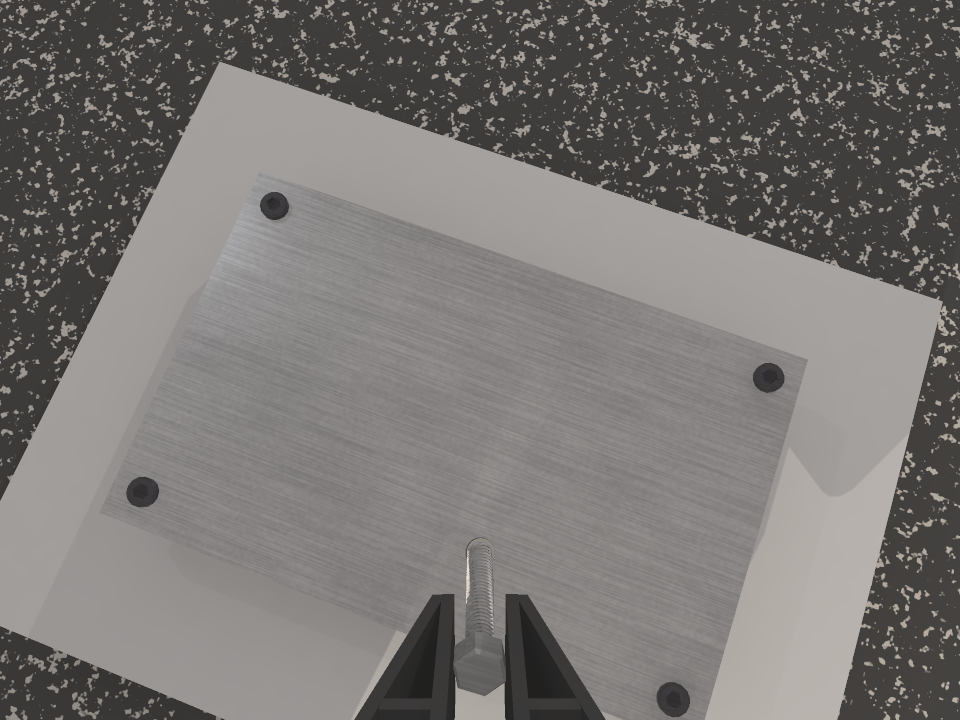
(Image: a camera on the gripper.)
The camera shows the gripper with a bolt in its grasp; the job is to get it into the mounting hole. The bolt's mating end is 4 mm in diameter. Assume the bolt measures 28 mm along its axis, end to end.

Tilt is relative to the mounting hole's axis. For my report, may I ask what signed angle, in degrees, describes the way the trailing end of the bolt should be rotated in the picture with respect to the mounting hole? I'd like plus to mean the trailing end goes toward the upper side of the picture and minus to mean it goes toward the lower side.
+31.1°
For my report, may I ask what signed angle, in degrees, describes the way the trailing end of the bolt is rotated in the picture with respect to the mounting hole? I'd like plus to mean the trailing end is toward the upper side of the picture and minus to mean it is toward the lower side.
-31.1°
